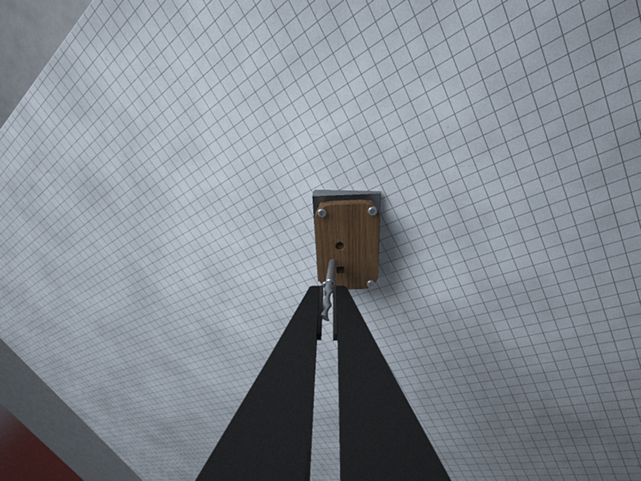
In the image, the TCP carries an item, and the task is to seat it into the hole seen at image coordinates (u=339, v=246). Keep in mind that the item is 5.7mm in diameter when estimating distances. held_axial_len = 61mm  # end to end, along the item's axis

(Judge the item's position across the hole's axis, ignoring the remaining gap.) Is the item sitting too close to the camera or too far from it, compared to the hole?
Too far
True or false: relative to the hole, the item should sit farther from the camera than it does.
False
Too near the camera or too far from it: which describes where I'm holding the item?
Too far from it.
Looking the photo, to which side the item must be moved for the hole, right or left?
Right
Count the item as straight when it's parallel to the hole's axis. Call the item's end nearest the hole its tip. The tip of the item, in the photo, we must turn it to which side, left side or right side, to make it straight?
left
